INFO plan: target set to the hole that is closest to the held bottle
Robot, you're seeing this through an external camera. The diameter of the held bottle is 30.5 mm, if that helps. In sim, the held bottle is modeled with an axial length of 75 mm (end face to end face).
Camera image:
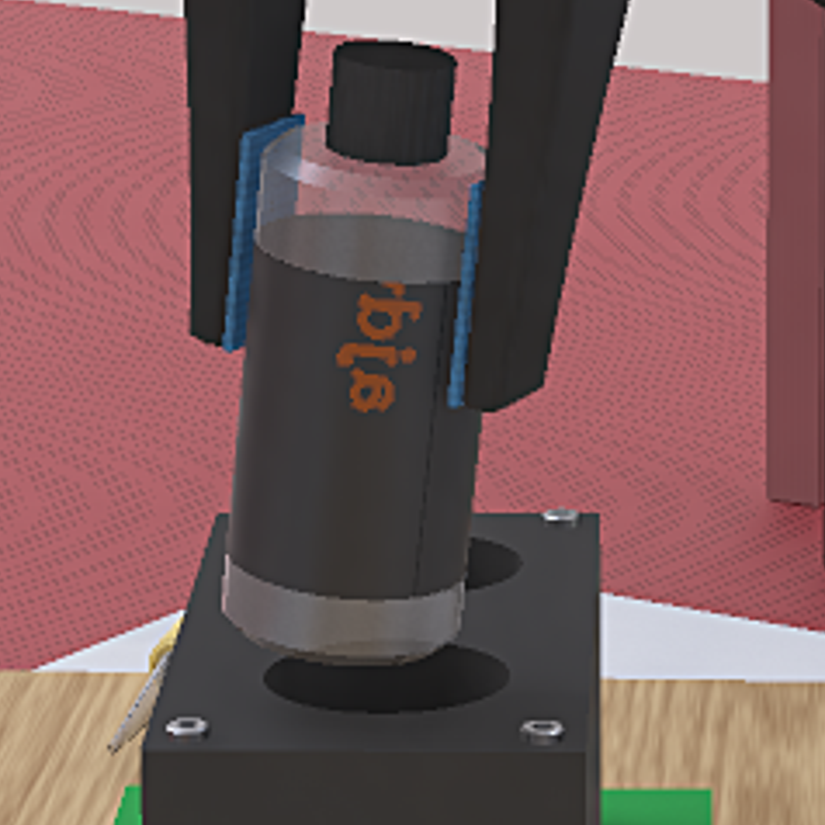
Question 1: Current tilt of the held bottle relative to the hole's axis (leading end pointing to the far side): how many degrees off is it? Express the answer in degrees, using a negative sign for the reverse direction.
3
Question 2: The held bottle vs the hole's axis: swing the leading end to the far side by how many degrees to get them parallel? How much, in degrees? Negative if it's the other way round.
-3
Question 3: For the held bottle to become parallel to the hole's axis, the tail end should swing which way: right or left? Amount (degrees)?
left, 6°
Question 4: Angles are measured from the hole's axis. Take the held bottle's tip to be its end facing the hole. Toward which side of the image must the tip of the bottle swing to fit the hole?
Right
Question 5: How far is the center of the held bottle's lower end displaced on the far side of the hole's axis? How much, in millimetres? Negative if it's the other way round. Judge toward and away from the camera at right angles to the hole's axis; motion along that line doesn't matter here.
-12.0
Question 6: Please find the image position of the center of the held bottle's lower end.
(339, 628)
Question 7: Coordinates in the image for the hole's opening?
(386, 675)
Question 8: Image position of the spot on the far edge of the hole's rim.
(385, 639)
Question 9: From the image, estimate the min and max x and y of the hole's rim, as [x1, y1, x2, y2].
[263, 640, 509, 713]
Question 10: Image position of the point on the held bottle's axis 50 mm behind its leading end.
(376, 252)
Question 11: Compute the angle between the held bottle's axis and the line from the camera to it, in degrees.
70°
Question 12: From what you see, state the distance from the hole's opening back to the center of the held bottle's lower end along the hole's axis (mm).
10.1 mm
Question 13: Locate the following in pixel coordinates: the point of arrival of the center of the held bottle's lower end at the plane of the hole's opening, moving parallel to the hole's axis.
(340, 704)
